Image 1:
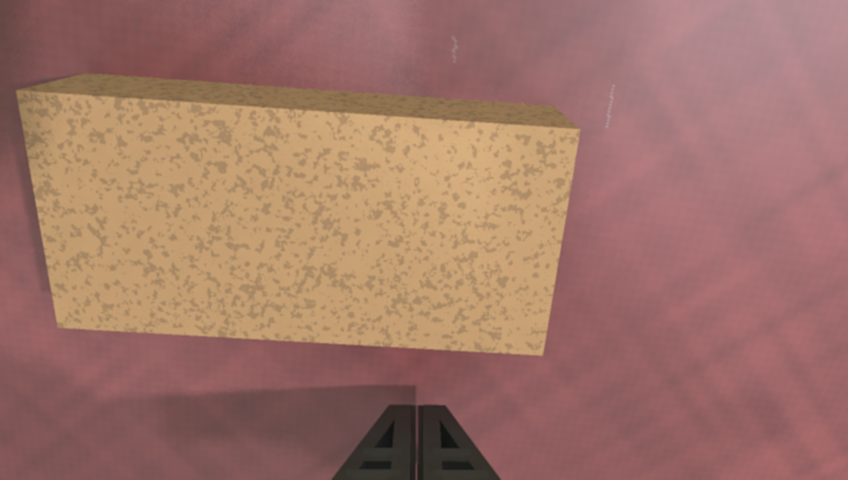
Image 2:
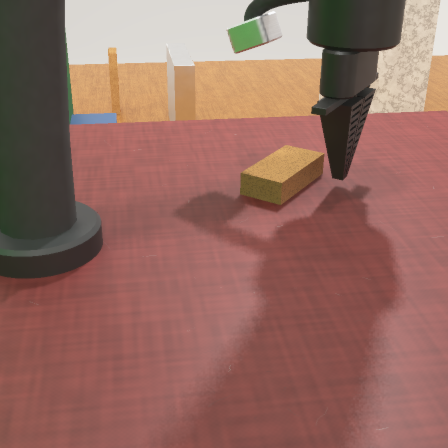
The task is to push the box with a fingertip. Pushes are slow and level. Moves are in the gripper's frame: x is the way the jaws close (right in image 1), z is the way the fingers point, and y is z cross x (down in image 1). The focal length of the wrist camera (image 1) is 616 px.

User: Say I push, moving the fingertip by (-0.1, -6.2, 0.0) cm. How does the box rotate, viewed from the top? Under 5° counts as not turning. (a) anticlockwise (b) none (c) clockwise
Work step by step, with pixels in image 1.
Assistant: The push goes from (417, 424) to (412, 121).
In image 1, it goes mostly up.
The center of mass is at (312, 213).
The push's line passes right of the center of mass.
Pushing up, right of the center of mass, turns it counterclockwise.
Answer: a
